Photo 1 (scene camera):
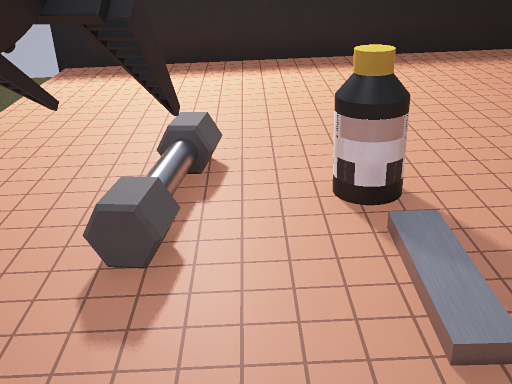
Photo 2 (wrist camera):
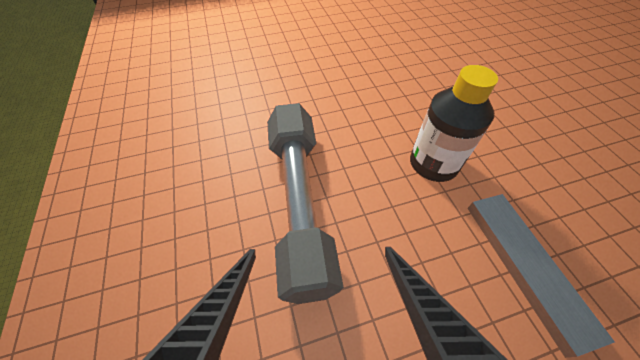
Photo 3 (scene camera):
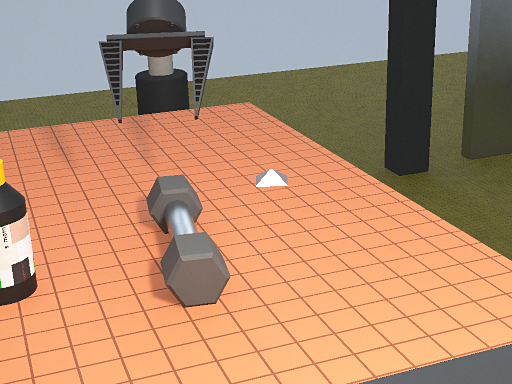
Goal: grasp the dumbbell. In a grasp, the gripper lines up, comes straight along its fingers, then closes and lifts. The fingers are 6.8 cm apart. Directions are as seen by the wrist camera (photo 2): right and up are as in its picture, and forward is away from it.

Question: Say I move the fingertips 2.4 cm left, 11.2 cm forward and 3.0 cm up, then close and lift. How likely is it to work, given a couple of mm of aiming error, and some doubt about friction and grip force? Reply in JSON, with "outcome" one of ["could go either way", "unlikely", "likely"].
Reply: {"outcome": "could go either way"}

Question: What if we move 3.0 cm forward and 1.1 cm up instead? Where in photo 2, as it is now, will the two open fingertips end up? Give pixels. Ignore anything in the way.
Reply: [266, 223] and [374, 221]

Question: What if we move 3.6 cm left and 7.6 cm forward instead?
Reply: [231, 228] and [317, 227]

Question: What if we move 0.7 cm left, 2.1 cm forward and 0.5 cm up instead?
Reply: [251, 236] and [364, 234]

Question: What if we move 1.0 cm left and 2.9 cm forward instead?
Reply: [249, 241] and [358, 239]
